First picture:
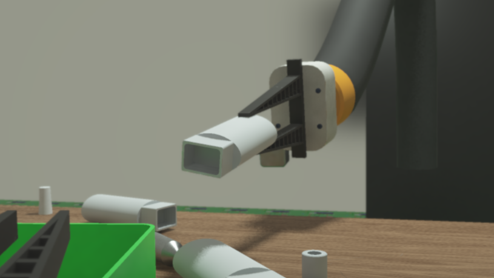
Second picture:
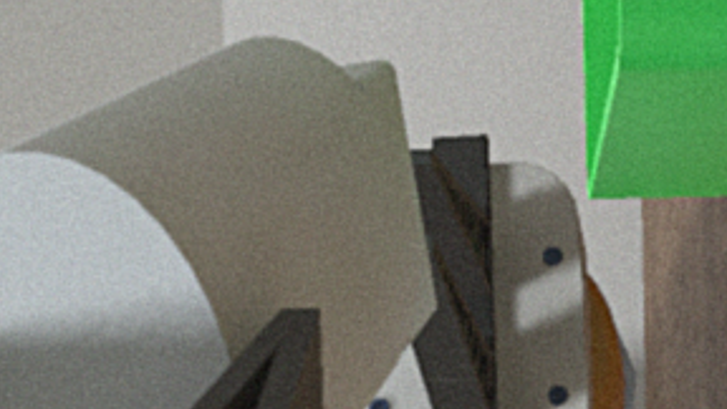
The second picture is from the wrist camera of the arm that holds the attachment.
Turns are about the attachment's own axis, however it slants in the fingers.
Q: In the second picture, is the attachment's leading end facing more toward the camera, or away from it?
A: Away
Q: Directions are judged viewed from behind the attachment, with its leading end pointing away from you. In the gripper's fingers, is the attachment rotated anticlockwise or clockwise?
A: Anticlockwise
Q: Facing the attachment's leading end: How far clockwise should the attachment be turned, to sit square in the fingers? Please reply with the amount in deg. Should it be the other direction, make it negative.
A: -9
